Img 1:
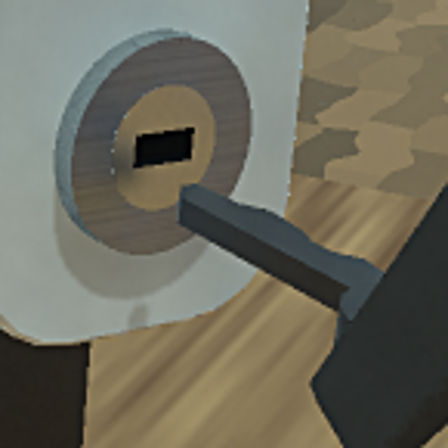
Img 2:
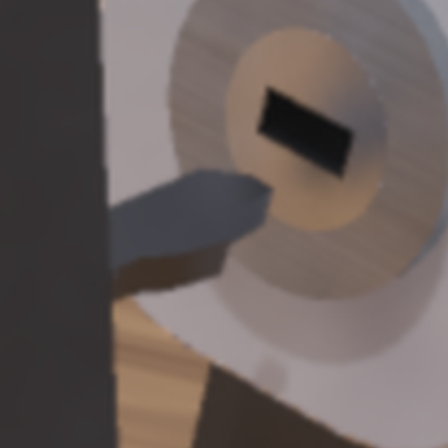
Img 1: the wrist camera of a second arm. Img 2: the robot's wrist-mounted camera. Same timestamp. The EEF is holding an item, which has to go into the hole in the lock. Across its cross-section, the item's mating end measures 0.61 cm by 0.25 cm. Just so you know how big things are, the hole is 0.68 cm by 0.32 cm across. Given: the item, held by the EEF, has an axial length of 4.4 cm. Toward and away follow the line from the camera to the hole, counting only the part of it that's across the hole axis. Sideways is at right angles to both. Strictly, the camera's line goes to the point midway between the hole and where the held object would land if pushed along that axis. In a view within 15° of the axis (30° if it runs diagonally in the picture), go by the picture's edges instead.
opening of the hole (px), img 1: (163, 147)
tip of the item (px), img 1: (187, 197)
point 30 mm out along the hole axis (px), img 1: (399, 258)
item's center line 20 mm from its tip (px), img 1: (333, 275)
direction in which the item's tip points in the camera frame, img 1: [-0.44, -0.26, 0.86]
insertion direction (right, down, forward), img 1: [-0.47, -0.25, 0.84]
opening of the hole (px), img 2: (305, 132)
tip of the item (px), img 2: (258, 199)
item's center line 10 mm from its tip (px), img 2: (169, 240)
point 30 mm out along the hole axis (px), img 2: (32, 267)
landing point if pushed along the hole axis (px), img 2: (289, 182)
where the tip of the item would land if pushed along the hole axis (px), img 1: (158, 183)
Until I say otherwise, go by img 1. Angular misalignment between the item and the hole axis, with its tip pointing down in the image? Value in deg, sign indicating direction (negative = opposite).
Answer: -1
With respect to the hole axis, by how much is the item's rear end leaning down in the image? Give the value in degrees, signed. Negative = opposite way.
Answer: 1
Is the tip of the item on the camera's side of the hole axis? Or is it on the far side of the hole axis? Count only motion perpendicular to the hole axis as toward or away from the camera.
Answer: far side
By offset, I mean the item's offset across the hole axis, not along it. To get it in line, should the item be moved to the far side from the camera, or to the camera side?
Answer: To the camera side, 1.4 mm.
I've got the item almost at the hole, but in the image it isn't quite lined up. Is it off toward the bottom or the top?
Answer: bottom
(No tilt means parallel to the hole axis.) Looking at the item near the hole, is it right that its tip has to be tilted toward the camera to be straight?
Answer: Yes
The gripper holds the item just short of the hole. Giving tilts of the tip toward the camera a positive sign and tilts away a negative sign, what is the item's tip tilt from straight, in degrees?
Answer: -2°
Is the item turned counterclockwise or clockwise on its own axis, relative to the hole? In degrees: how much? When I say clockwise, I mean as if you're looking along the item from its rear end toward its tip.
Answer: clockwise, 3°
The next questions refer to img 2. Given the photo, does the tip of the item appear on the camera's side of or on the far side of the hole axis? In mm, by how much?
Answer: far side, 2.6 mm
